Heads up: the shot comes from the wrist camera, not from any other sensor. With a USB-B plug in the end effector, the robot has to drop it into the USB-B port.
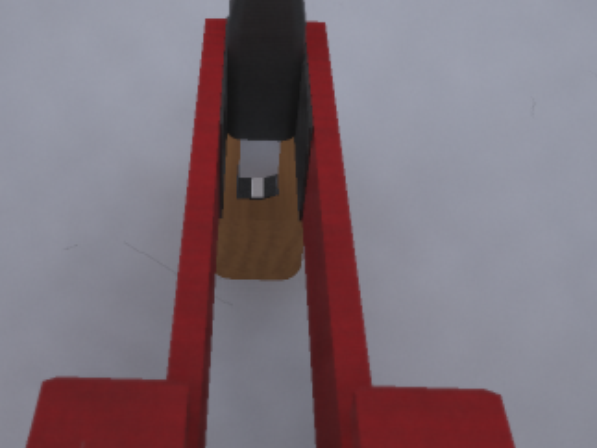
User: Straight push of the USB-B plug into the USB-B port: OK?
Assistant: Yes. It's lined up and straight, so slide it straight in.
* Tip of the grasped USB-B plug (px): x=258, y=163
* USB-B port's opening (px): x=257, y=182
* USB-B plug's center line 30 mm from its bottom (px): x=265, y=37
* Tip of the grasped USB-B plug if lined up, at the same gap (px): x=258, y=163
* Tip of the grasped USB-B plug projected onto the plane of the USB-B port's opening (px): x=257, y=182
